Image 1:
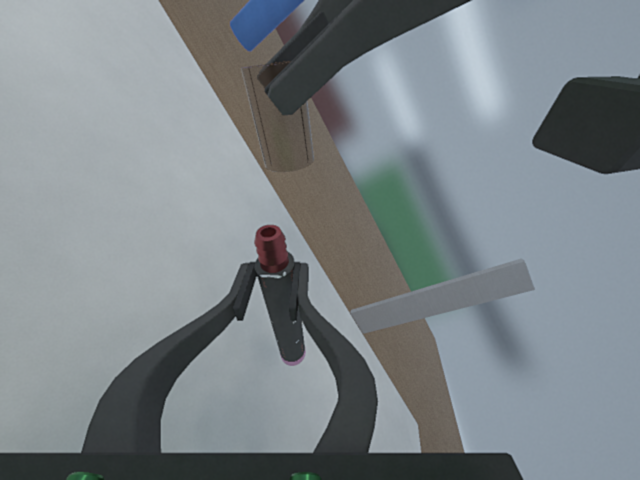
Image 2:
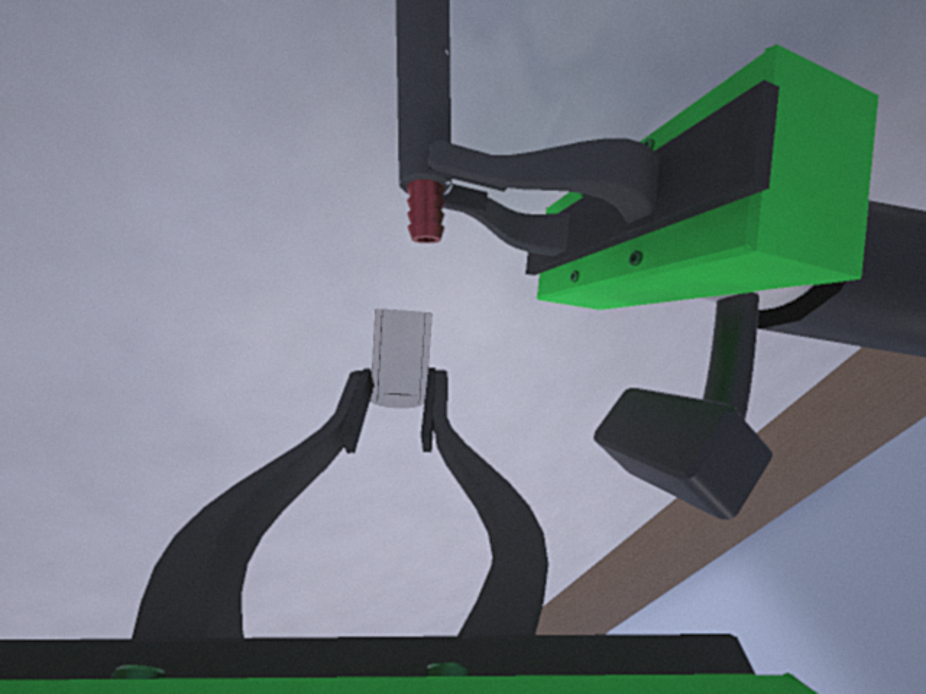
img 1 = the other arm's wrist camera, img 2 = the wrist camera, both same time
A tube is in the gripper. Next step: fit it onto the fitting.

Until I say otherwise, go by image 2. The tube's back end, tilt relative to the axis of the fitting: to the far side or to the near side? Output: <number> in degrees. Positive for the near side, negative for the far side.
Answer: -5
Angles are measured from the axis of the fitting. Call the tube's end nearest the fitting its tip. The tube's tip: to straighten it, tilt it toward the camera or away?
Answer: Away, by 5°.
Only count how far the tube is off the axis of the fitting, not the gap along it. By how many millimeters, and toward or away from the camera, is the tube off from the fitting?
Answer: 10.7 mm toward the camera.
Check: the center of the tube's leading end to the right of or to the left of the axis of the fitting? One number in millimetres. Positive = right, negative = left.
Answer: -7.1
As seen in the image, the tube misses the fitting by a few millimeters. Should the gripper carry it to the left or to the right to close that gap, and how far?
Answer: To the right, 7.1 mm
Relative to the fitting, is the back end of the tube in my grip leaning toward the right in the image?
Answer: No
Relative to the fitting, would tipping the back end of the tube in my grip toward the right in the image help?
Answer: Yes
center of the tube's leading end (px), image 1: [289, 162]
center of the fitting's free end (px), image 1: [268, 232]
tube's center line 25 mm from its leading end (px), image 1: [273, 72]
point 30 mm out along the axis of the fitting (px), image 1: [252, 154]
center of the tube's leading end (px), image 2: [404, 310]
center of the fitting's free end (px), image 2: [426, 240]
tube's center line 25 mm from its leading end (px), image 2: [399, 394]
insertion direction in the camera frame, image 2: [-0.01, -1.00, -0.04]
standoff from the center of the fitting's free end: 23.4 mm
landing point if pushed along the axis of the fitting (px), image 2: [402, 229]
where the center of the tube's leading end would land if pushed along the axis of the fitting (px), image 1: [295, 218]
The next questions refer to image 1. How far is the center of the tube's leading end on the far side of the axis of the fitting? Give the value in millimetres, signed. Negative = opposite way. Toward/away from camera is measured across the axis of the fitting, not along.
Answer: 6.5
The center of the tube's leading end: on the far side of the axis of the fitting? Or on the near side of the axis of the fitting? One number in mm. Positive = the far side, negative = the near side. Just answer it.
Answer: 6.5
